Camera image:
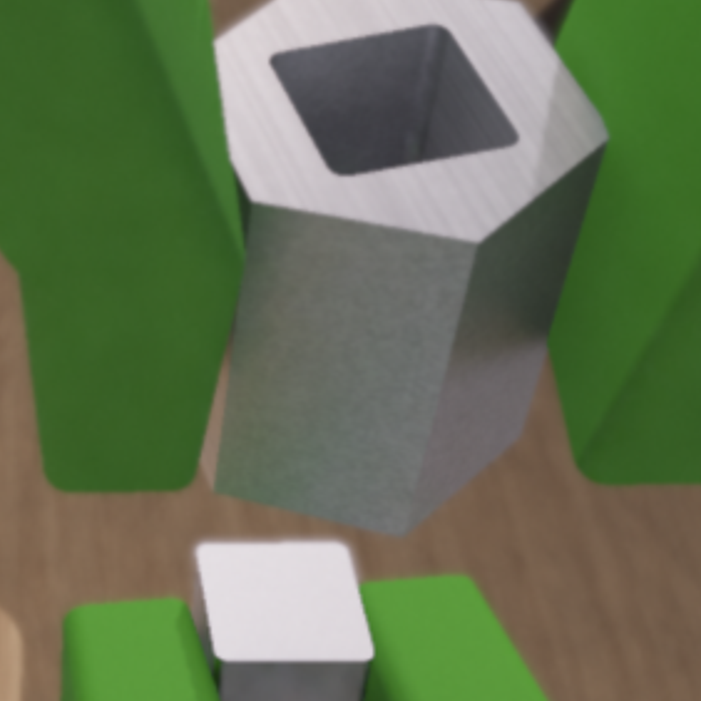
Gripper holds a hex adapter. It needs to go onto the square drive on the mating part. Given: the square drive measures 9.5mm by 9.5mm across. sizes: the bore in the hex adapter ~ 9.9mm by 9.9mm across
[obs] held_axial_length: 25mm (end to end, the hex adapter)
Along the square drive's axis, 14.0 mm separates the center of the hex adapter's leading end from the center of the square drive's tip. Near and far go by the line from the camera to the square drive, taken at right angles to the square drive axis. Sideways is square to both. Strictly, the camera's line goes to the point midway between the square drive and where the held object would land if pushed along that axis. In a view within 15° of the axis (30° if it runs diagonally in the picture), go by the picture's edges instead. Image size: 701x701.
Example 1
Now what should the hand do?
Tilt the hex adapter's tail end 7° away from the viewer, pivoting on its leading end. Twist it 12° clockwise, as seen from its tail end. Move the hex adapter 1.2 mm to the left and 4.4 mm toward the viewer. Then guide it straight on.
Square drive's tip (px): (282, 600)
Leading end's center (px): (331, 399)
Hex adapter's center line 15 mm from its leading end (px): (364, 230)
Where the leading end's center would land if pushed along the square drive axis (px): (308, 553)
